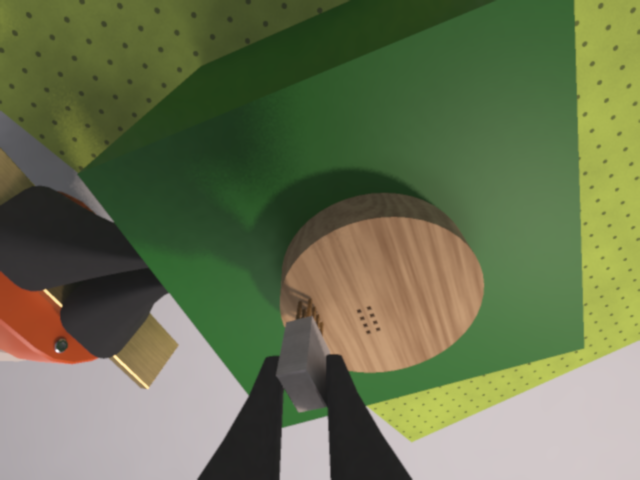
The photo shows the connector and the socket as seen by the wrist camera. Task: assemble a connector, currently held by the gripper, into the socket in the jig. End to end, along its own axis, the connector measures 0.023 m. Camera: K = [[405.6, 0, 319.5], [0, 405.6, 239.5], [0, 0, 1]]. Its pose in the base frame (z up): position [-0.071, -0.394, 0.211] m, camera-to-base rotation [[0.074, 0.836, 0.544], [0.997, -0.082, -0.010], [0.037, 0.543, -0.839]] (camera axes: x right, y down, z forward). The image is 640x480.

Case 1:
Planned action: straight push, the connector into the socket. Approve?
Not yet. Swing the connector's tail end 5 degrees right and 2 degrees to the far side, pivoting on its leading end. Shift the connector 13.5 mm right and 5.0 mm to the far side. Then slide it straight in.
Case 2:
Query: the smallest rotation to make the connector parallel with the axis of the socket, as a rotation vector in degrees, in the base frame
[-5, 2, 0]
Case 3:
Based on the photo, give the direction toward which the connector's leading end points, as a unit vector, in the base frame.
[0.03, 0.09, -0.99]
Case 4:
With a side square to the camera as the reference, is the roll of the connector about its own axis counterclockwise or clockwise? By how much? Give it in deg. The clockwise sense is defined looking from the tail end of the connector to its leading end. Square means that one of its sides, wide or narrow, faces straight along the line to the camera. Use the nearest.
counterclockwise, 26 degrees
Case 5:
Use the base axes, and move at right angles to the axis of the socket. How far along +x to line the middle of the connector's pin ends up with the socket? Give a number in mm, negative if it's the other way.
+4.5
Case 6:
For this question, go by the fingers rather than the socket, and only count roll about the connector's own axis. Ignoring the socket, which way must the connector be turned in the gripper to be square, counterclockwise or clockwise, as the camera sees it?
It must be turned clockwise in the gripper.
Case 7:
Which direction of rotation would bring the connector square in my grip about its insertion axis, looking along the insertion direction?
Clockwise
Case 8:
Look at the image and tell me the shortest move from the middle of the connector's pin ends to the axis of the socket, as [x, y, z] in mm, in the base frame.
[4.5, 13.7, 0.0]
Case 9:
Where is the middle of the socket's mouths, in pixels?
(368, 320)
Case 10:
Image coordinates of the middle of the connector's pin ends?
(311, 312)
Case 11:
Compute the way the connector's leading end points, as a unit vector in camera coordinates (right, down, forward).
[0.06, -0.52, 0.85]
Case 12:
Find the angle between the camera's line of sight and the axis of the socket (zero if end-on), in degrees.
45 degrees
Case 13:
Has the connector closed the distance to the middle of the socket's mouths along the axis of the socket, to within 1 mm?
yes
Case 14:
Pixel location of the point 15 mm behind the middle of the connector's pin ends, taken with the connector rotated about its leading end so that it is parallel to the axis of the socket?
(312, 363)
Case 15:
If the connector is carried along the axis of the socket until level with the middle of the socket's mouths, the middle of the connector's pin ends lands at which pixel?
(311, 311)
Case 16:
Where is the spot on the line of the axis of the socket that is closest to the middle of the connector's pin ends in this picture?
(368, 321)
